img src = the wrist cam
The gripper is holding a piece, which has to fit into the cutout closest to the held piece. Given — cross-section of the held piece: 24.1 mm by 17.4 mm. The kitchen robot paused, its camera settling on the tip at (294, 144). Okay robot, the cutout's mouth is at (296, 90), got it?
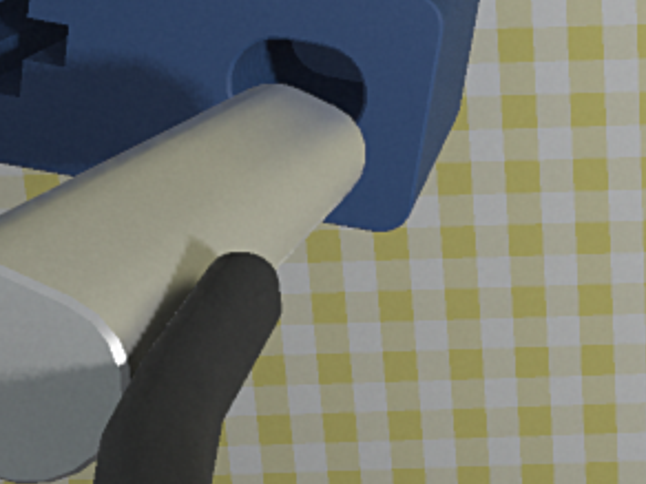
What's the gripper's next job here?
Tilt the piece's rear end 7 deg down in the image, pivoting on its tip. Roll it 15 deg counterclockwise, as seen from its rear end. Move the piece 8.4 mm left. Then guide it straight in.
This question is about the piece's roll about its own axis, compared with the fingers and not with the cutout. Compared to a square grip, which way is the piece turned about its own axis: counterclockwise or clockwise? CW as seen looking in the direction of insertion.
clockwise
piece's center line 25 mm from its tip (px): (243, 181)
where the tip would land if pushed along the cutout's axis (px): (341, 89)
